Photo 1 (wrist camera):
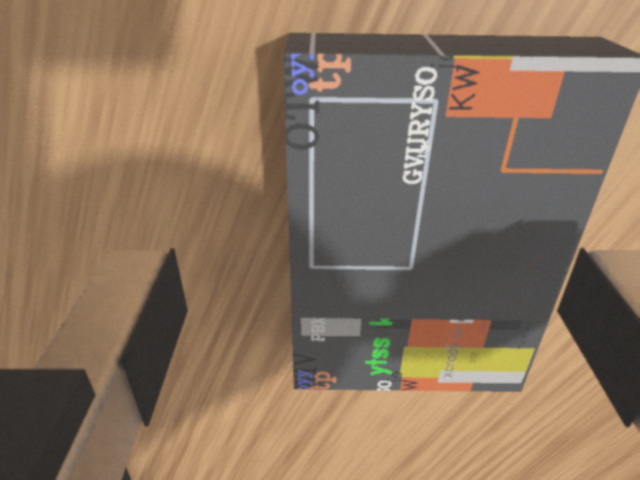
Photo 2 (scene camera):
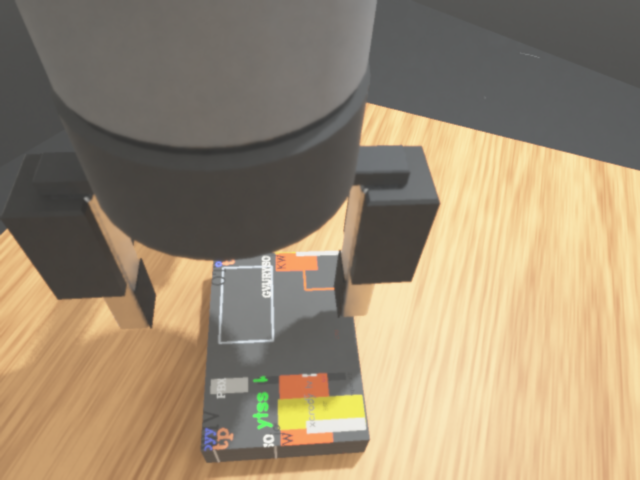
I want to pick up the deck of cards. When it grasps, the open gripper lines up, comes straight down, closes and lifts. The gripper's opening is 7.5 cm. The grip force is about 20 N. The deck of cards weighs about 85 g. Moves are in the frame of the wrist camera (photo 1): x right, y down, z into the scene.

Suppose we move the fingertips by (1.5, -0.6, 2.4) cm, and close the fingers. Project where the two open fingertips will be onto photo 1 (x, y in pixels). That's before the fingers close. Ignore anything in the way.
(269, 246) and (575, 246)

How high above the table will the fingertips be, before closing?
1.0 cm

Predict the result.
It's held firmly, and lifts cleanly.
